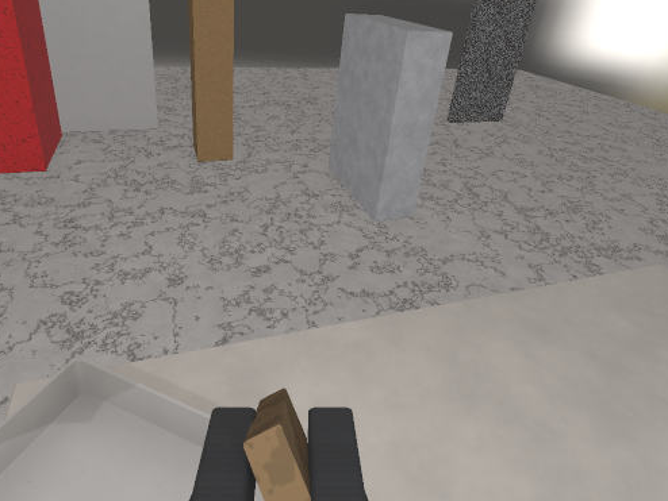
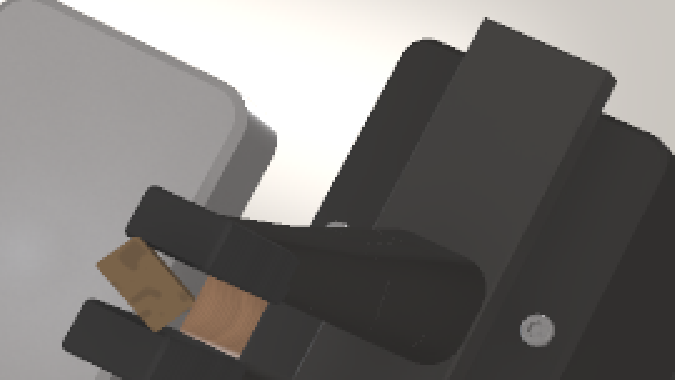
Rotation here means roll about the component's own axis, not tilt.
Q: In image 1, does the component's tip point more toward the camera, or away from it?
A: Away
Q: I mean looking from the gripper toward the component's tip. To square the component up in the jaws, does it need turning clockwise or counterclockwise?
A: Clockwise
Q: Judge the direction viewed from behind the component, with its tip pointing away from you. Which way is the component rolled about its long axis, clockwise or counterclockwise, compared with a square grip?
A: Counterclockwise
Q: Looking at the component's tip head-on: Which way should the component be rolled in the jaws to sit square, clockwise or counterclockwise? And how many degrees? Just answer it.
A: 25° counterclockwise
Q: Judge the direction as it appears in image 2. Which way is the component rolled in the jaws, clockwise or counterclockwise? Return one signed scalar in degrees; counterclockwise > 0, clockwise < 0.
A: -25
